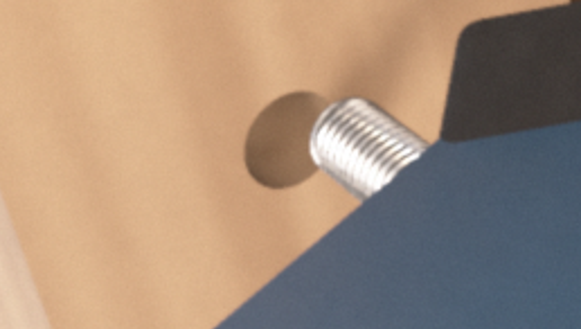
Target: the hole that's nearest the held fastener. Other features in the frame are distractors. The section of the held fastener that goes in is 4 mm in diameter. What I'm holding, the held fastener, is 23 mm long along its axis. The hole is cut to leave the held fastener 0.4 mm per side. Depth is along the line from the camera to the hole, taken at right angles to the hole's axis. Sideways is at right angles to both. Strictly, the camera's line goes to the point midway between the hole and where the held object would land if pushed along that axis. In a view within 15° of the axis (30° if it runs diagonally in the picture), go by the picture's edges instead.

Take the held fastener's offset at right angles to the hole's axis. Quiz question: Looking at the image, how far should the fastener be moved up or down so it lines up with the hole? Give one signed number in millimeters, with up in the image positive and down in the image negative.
-1.8 mm

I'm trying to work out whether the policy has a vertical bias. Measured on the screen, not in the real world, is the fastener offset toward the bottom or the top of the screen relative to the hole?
Top

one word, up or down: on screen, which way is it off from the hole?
up

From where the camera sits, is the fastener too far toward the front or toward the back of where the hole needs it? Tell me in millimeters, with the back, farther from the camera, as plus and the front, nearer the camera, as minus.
+2.1 mm

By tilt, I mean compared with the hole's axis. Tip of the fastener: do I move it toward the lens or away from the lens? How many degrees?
Toward the lens, 5.0°

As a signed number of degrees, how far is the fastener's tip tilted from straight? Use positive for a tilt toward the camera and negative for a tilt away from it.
-5.0°
